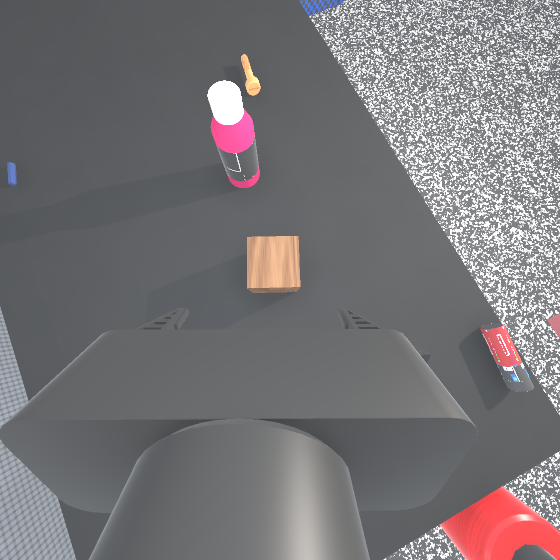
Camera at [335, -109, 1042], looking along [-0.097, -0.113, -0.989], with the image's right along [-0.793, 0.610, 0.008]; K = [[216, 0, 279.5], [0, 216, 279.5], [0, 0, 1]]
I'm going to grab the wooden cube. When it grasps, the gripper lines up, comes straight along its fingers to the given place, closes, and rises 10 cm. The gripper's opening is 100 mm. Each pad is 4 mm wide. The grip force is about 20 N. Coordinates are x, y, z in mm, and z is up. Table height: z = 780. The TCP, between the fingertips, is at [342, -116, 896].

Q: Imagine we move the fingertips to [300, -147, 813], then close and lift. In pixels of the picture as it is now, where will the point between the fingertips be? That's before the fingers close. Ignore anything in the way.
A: [283, 264]

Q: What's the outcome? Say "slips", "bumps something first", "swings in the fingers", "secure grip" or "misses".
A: secure grip
